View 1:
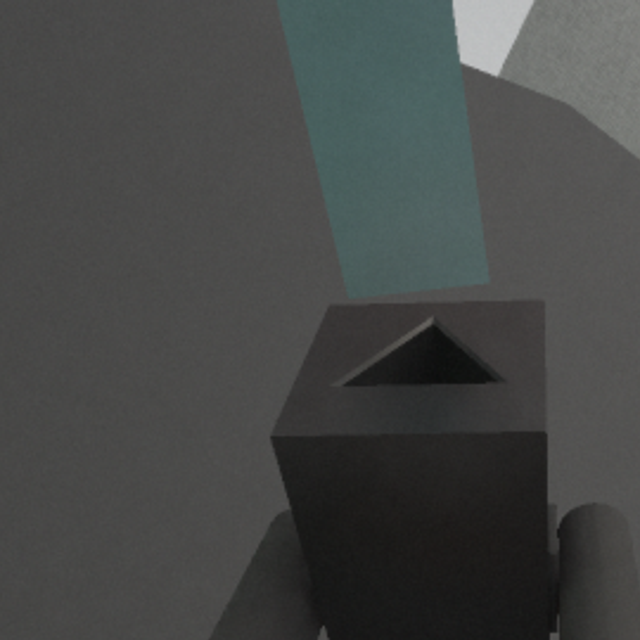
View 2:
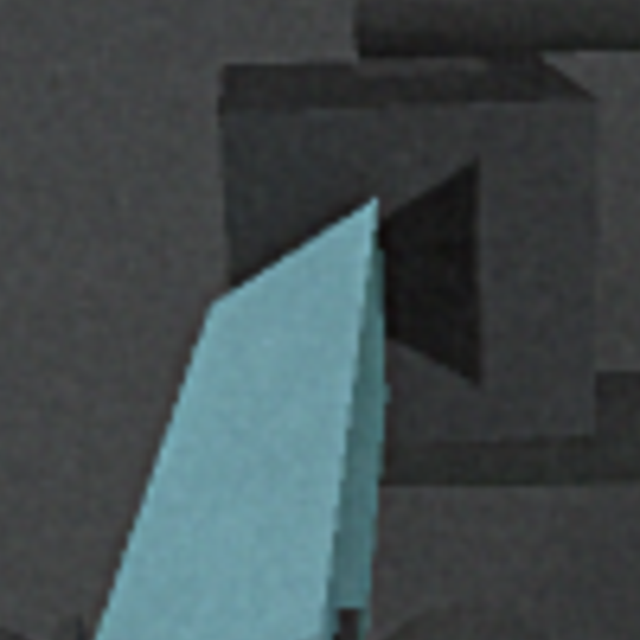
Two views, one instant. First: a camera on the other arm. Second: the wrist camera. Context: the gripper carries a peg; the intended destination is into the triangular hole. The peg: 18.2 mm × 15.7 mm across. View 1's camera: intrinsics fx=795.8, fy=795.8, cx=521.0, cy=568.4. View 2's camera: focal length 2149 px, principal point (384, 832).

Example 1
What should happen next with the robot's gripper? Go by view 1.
Swing the peg's back end 4° to the right and 6° toward the viewer, pivoting on its tip. Shift the peg 1 mm to the left and 9 mm toward the viewer. Then slide it straight in.

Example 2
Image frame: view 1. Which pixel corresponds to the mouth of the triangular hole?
(423, 359)

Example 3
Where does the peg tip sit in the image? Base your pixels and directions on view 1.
(422, 278)

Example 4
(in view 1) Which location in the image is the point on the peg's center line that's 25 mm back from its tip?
(382, 54)

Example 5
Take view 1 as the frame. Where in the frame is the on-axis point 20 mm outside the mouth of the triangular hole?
(403, 197)

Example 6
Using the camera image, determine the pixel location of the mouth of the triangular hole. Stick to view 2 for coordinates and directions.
(413, 280)

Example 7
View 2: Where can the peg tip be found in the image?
(324, 301)

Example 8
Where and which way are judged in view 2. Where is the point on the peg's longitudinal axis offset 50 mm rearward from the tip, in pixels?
(288, 497)

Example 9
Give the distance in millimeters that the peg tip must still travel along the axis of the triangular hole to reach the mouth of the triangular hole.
7 mm

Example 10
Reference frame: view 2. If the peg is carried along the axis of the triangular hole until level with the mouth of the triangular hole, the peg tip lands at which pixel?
(321, 286)

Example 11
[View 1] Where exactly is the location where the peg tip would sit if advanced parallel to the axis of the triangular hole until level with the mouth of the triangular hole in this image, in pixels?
(428, 329)
